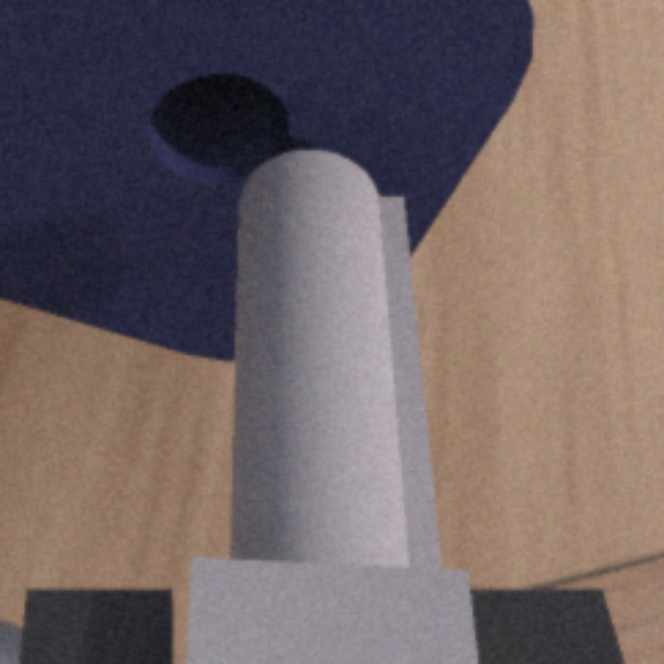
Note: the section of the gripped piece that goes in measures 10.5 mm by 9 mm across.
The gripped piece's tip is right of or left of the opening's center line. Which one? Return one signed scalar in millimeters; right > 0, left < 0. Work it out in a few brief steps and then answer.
Tip at (309, 203), opening at (219, 130)
Gap along the axis ≈ 4.9 mm
Pushed straight in, it lands at (303, 155)
Its miss has a component of 81.3 px right
Scale that way ≈ 15.13 px/mm
Offset = 81.3 / 15.13 = 5.4 mm
=> 5.4
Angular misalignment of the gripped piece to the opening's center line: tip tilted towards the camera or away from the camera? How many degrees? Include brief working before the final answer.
If it were straight, the gripped piece would be seen about 41° from end-on
It's seen about 35° from end-on
Its tail end leans 41 - 35 = 6° towards the camera, so its tip points away from the camera
=> 6° away
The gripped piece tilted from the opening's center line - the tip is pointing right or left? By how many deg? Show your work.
Tip at (309, 203)
30 mm back along its center line: (319, 547)
If it were straight, that would be at (352, 582)
The difference has a component of 31.0 px left
At about 19.62 px/mm, that's 31.0 / 19.62 = 1.6 mm
Its tail end leans asin(1.6 / 30) = 3° that way, so its tip points right
=> 3° right
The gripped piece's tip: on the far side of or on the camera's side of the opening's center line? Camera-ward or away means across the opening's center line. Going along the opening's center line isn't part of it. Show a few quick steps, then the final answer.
Tip at (309, 203), opening at (219, 130)
Gap along the axis ≈ 4.9 mm
Pushed straight in, it lands at (303, 155)
Its miss has a component of 32.3 px away from the camera
Scale that way ≈ 11.84 px/mm
Offset = 32.3 / 11.84 = 2.7 mm
=> far side
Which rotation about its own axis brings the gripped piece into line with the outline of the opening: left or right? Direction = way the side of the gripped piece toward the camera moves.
right
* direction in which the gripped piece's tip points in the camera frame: [0.06, -0.49, 0.87]
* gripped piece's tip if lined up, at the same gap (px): (222, 177)
